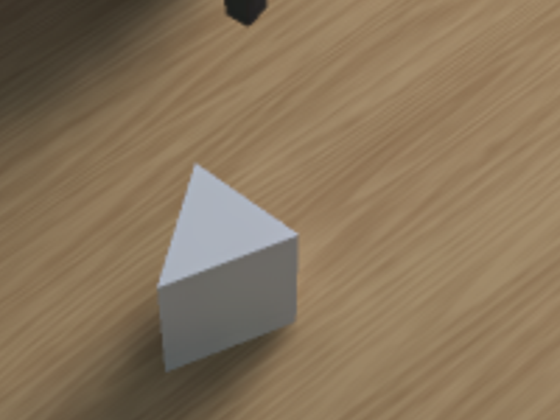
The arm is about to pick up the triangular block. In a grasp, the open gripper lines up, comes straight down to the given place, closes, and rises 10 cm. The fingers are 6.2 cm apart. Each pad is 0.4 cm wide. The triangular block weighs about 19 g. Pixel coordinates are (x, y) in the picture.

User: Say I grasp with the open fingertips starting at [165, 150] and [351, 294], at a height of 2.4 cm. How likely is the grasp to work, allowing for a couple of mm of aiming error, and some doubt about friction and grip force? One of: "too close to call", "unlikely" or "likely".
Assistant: too close to call
